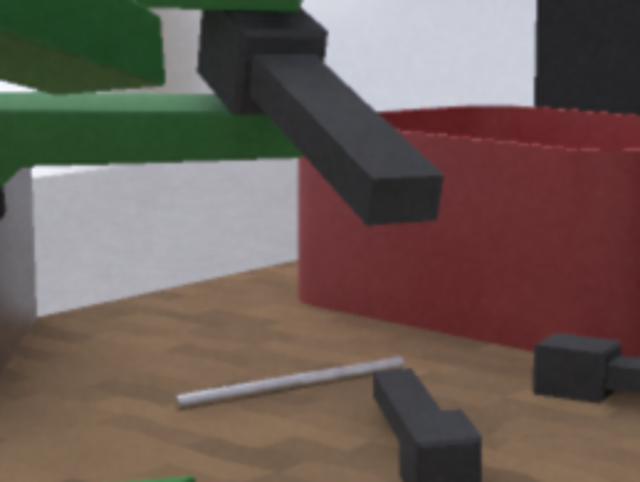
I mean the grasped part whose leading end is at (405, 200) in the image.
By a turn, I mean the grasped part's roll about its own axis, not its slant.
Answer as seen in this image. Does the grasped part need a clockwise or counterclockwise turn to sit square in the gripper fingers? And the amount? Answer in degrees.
counterclockwise, 5.0 degrees
